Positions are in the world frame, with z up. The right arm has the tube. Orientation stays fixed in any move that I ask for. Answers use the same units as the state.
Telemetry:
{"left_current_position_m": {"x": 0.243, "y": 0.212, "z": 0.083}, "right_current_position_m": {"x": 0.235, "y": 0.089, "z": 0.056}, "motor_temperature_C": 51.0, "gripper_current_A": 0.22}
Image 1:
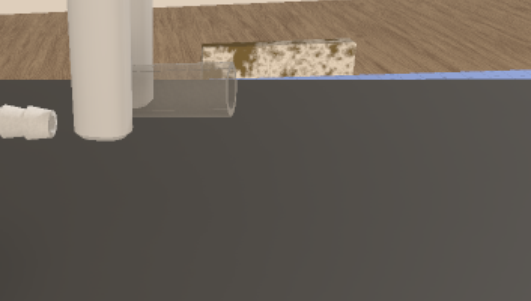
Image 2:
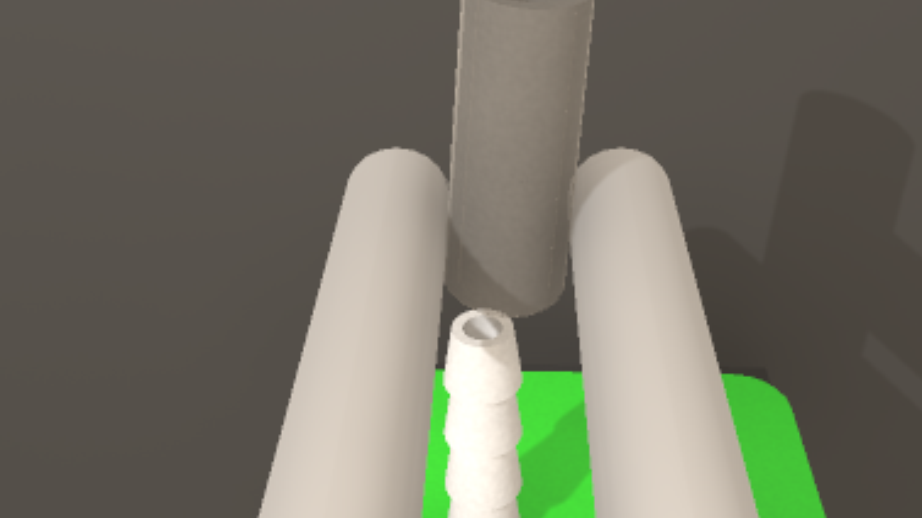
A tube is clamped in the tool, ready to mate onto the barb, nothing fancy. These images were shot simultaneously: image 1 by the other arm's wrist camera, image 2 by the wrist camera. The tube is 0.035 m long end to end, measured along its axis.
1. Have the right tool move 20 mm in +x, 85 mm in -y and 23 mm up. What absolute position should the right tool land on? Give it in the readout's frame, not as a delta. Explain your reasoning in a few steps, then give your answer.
Now at {"x": 0.235, "y": 0.089, "z": 0.056}
Move by {"x": 0.020, "y": -0.085, "z": 0.023}
x: 0.235 + 0.020 = 0.255
y: 0.089 - 0.085 = 0.004
z: 0.056 + 0.023 = 0.079
=> {"x": 0.255, "y": 0.004, "z": 0.079}
